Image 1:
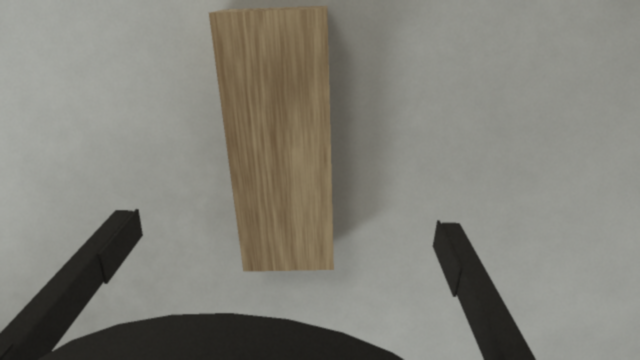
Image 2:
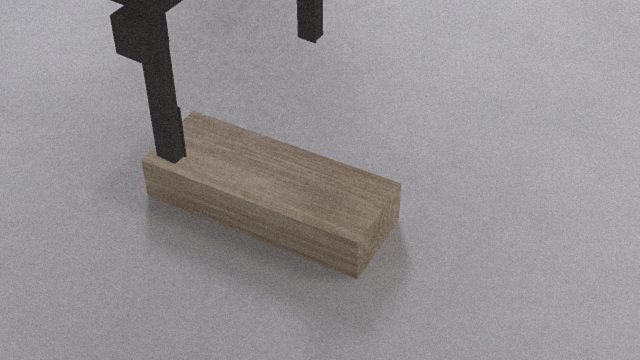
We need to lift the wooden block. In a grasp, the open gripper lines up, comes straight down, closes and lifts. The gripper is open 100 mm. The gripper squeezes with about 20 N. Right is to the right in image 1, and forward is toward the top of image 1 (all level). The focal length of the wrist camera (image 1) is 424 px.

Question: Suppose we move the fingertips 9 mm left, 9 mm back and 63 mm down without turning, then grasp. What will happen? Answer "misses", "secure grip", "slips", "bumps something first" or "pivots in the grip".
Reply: secure grip
